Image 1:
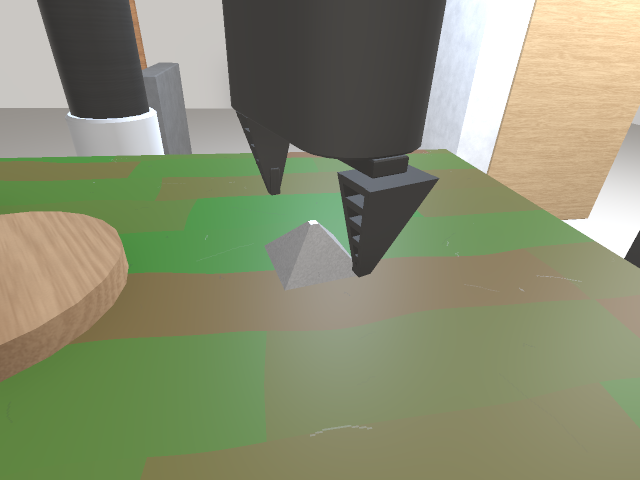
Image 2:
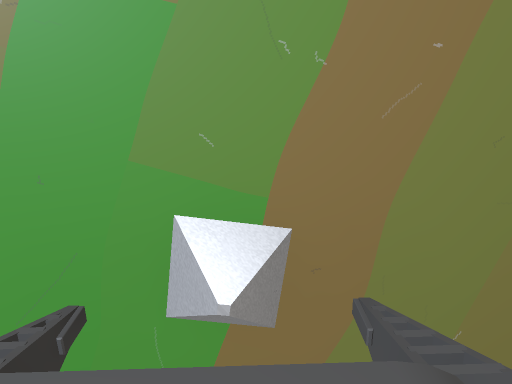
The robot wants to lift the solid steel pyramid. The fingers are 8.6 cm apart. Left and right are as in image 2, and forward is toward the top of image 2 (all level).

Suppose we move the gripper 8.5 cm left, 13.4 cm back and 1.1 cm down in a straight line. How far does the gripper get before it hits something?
About 10.5 cm
